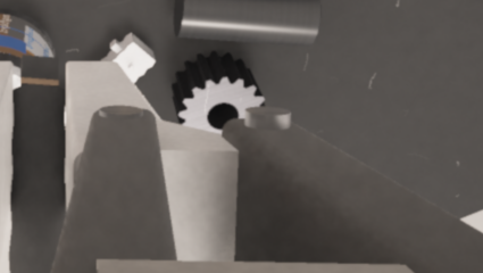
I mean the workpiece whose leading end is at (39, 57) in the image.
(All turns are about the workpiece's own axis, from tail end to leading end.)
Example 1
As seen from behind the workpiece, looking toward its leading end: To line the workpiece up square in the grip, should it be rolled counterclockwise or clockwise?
counterclockwise
